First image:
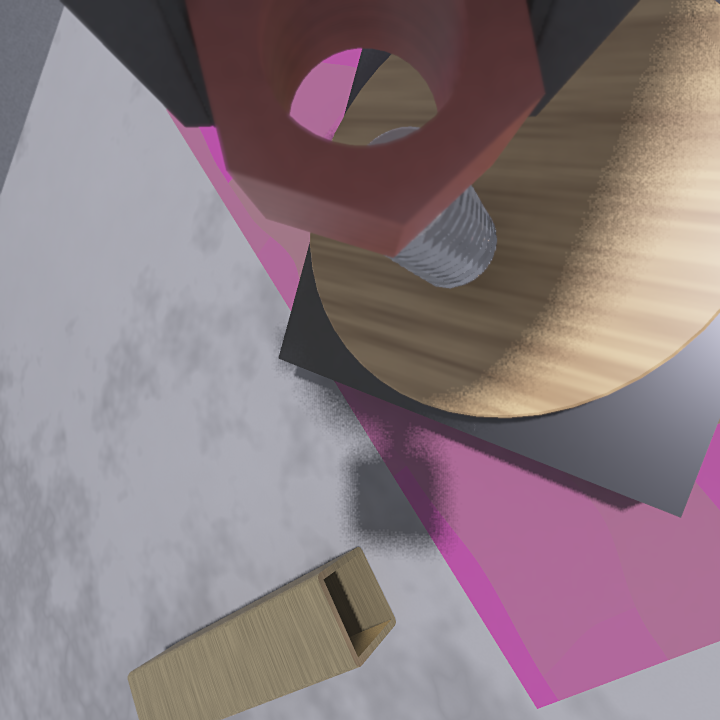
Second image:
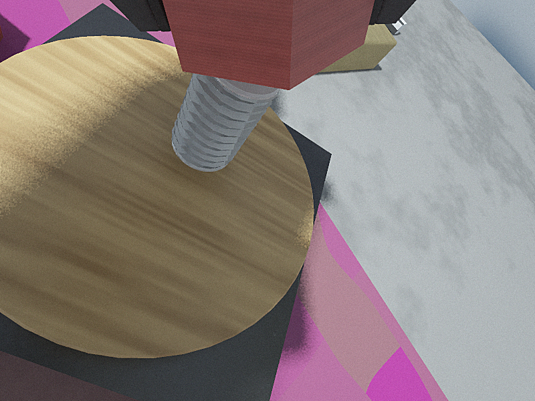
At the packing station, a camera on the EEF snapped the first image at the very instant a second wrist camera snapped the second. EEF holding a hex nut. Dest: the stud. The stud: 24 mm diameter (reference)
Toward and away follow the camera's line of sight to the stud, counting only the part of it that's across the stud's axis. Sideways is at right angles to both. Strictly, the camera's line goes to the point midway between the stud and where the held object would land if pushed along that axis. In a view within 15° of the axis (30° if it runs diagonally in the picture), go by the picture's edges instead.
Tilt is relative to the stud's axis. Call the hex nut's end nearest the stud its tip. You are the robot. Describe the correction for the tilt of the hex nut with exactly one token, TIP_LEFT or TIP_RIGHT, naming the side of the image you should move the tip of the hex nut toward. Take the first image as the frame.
TIP_RIGHT

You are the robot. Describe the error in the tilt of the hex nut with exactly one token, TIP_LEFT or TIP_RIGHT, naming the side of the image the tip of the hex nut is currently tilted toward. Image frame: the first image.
TIP_LEFT

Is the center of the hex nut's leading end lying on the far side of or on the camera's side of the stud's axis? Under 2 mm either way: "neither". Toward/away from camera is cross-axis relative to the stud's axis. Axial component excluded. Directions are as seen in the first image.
Far side

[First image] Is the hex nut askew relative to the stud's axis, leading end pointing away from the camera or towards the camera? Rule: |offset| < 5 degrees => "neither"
Away

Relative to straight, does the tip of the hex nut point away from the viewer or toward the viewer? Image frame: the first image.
away

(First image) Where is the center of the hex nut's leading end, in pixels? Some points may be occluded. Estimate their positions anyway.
[363, 125]

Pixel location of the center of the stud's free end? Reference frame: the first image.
[392, 185]

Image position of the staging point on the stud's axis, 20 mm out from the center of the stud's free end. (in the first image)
[336, 130]

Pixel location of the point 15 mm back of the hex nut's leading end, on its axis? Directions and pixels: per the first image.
[363, 67]

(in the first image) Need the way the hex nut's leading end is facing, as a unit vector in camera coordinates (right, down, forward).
[0.01, -0.05, 1.00]

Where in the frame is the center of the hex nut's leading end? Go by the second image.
[264, 31]

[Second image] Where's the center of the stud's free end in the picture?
[246, 61]

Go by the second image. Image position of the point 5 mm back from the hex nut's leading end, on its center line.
[264, 7]

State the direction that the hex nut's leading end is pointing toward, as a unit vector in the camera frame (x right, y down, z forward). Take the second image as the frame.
[0.02, 0.55, 0.83]

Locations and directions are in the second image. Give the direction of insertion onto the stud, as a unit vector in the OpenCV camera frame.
[-0.45, 0.41, 0.79]

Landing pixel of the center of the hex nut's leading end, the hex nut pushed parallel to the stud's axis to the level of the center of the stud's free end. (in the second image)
[242, 72]

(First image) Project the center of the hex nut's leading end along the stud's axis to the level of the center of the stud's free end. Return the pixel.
[395, 161]

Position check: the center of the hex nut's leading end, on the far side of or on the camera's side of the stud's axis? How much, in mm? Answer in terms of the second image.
4.6 mm to the camera's side

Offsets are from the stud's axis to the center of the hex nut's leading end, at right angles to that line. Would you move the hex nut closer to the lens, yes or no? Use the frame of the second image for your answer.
No
